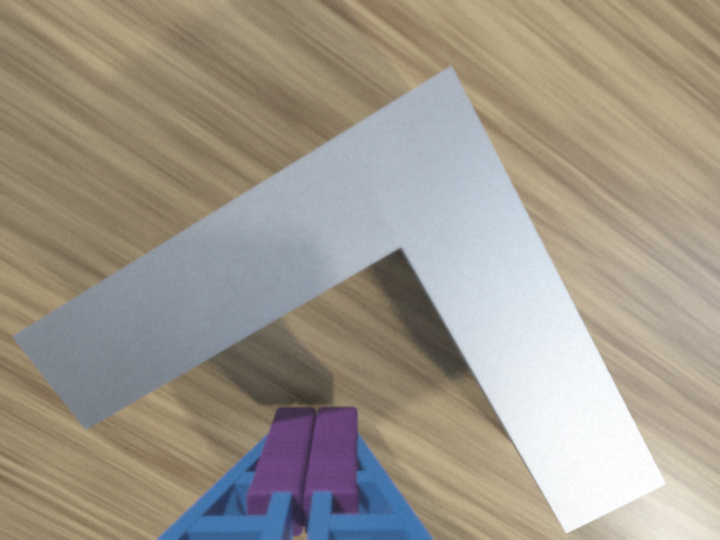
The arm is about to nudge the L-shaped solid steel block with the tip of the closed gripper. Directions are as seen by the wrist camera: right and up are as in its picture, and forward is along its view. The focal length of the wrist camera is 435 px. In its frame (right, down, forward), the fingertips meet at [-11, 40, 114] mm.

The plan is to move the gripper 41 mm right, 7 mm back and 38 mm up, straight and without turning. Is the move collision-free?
No
